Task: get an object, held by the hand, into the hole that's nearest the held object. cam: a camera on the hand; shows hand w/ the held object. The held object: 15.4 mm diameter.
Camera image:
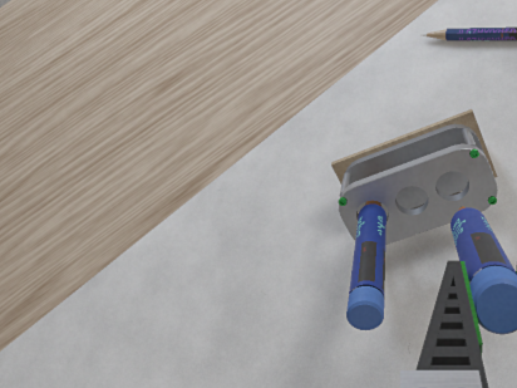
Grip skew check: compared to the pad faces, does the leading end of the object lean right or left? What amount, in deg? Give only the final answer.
Right, 2 deg
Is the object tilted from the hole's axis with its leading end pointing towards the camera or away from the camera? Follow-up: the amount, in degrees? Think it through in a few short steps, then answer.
If it were straight, the object would be seen about 32° from end-on
It's seen about 15° from end-on
Its rear end leans 32 - 15 = 17° towards the camera, so its leading end points away from the camera
Final answer: Away, 17 deg
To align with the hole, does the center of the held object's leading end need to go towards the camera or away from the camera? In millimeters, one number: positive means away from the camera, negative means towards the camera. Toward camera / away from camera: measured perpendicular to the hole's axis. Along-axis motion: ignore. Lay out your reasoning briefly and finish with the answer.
Leading end at (461, 207), hole at (452, 186)
Gap along the axis ≈ 25.6 mm
Pushed straight in, it lands at (454, 182)
Its miss has a component of 3.4 px towards the camera
Scale that way ≈ 1.63 px/mm
Offset = 3.4 / 1.63 = 2.1 mm
Final answer: 2.1
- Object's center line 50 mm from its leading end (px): (474, 240)
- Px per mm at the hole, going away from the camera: 1.6
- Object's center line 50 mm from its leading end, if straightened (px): (479, 275)
